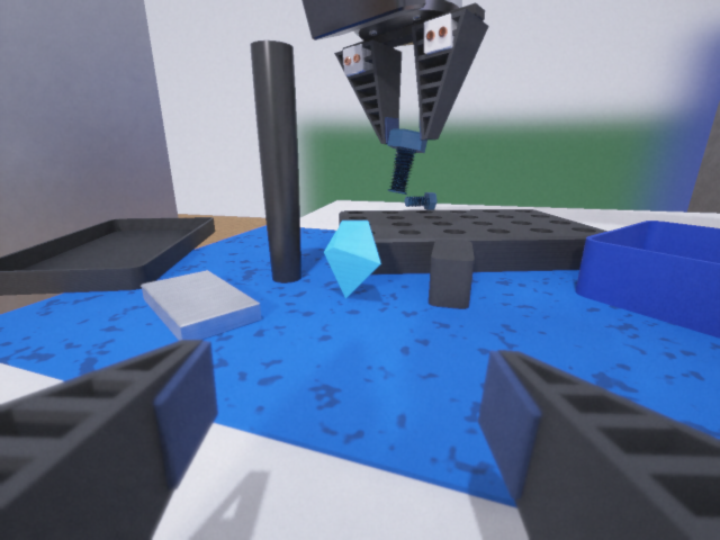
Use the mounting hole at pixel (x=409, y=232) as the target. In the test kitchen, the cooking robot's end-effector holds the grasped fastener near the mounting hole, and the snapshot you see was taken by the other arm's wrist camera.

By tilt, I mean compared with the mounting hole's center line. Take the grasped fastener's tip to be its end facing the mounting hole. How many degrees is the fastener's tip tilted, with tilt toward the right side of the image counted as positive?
-10°
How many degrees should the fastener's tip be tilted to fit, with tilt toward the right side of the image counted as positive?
10°
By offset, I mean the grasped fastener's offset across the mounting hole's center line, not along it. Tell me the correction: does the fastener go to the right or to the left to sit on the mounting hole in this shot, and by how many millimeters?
To the right, 10.6 millimeters
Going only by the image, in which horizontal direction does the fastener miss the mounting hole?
Leftward
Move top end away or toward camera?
toward
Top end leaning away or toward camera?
away
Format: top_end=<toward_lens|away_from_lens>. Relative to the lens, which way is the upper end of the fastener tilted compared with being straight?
top_end=away_from_lens
